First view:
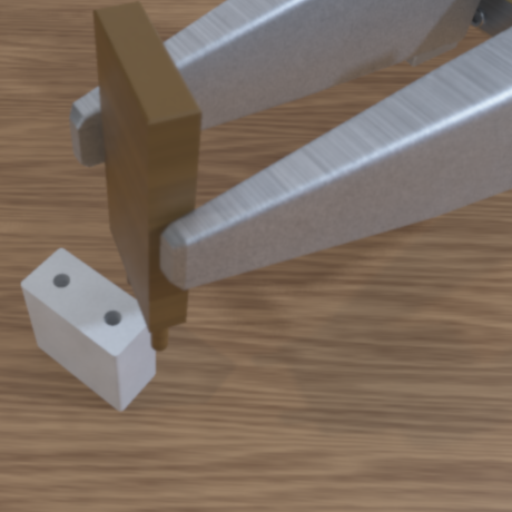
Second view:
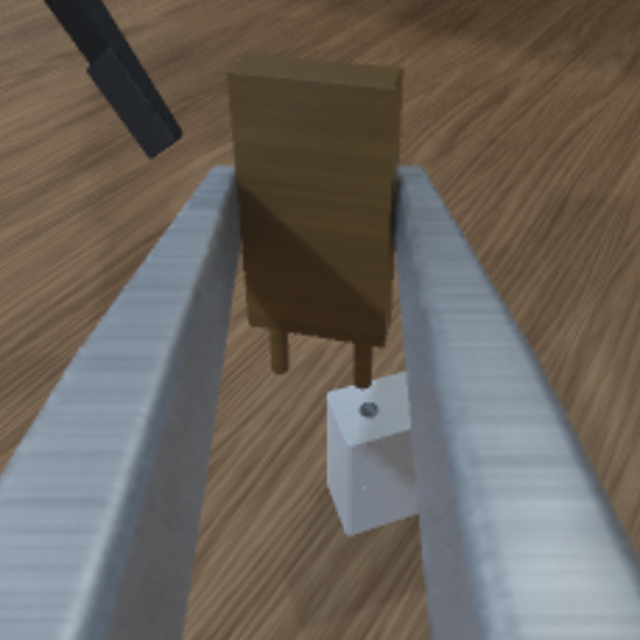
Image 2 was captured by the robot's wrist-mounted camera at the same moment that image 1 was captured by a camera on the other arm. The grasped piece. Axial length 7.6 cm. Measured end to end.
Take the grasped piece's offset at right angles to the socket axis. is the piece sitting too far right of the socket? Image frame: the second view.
no

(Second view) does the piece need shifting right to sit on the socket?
yes

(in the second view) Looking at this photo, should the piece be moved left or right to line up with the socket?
It should be moved right.

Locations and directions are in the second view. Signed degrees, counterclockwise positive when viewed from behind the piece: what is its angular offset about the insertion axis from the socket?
-32

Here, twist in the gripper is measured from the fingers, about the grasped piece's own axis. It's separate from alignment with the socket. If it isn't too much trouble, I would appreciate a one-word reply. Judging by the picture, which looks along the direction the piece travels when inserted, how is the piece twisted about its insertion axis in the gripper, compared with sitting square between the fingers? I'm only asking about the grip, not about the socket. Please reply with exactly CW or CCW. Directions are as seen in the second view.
CW

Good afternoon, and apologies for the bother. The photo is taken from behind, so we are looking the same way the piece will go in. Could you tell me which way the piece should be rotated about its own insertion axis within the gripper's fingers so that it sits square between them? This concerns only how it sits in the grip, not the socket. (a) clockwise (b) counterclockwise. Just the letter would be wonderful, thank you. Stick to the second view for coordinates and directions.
b

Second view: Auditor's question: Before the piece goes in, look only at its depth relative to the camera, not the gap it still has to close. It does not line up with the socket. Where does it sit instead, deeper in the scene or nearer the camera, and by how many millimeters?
Nearer the camera, 8.1 mm
